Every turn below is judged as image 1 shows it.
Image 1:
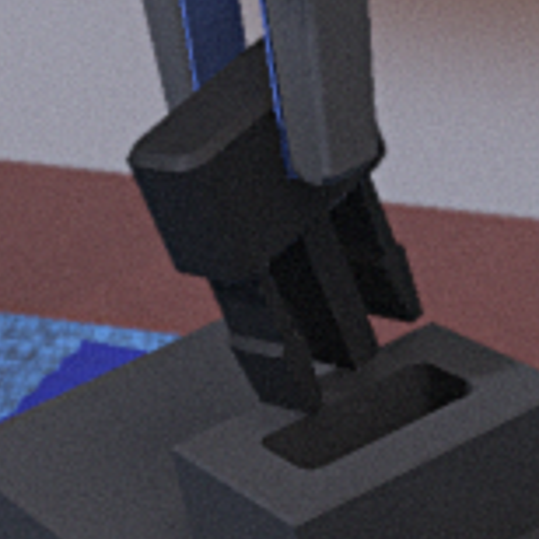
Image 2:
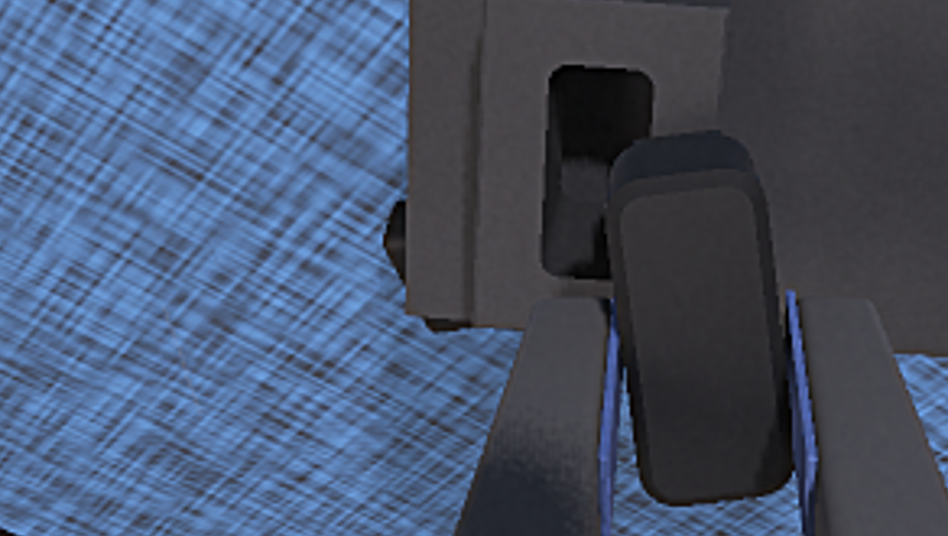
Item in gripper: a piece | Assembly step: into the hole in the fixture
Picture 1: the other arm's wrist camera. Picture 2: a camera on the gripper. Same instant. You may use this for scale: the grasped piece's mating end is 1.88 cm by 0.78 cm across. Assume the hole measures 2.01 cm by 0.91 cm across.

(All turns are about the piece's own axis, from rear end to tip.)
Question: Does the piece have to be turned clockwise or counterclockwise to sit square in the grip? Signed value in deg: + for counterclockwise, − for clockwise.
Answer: -7

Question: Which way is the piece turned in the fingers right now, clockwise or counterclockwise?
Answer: counterclockwise

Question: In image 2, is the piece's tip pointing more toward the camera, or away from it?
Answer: away
